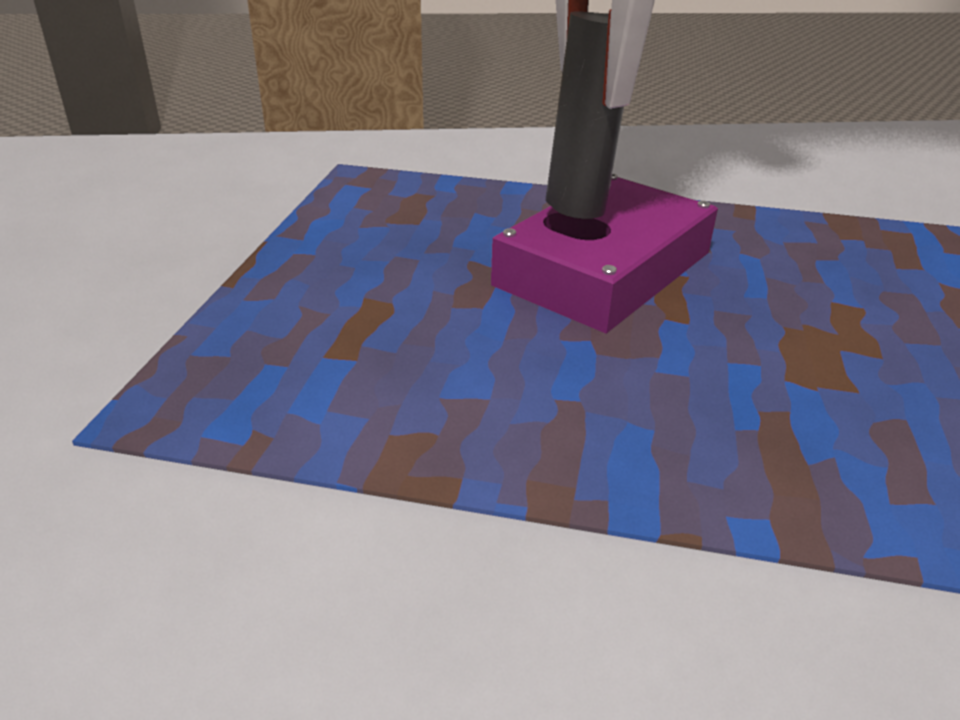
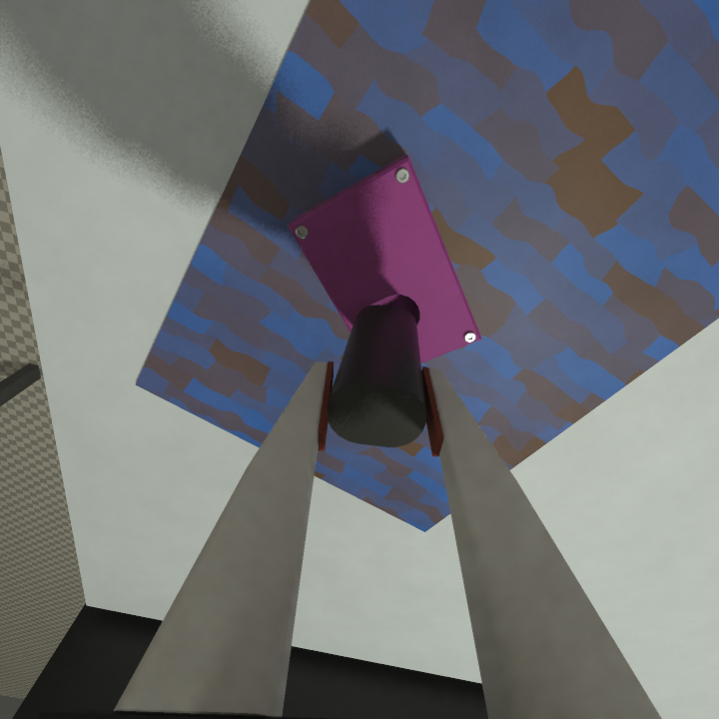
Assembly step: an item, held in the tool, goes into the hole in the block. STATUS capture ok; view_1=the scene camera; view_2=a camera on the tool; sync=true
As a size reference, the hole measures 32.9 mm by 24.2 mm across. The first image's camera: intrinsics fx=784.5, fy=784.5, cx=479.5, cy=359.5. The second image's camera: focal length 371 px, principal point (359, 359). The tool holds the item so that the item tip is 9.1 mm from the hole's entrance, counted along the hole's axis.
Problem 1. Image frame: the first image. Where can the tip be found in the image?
(574, 205)

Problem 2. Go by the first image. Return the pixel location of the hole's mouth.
(576, 225)

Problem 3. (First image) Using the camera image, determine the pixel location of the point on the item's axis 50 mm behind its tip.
(592, 93)

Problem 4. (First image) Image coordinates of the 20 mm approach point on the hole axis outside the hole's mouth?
(580, 184)

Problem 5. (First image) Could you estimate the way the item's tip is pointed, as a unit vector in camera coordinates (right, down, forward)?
[-0.09, 0.86, 0.51]

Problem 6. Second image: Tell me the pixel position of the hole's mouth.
(389, 319)

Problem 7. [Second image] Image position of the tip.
(385, 327)

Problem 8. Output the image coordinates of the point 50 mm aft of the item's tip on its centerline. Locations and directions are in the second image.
(380, 373)

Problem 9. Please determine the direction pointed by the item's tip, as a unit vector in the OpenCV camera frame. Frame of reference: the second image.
[0.10, -0.44, 0.89]

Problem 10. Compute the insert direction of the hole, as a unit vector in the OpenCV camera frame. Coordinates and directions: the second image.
[0.05, -0.52, 0.85]

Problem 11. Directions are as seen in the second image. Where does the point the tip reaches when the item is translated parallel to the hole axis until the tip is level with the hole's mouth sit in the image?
(385, 320)

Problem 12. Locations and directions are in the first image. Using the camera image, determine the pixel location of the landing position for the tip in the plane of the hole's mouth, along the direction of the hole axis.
(573, 223)

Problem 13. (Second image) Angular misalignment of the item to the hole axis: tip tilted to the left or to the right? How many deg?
Right, 2 deg

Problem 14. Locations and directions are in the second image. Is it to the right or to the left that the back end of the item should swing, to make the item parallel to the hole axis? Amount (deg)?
Right, 2 deg

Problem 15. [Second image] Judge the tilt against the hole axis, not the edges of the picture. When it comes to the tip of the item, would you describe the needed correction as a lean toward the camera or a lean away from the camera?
Toward

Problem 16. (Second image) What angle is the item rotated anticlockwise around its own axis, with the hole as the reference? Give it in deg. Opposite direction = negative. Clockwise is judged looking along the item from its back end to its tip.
-31

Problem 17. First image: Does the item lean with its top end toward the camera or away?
away

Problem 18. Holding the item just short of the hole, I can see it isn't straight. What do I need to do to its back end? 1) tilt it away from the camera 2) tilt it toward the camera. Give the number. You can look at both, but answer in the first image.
2

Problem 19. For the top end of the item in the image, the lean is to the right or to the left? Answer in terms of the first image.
right

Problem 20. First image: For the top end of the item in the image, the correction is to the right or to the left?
left
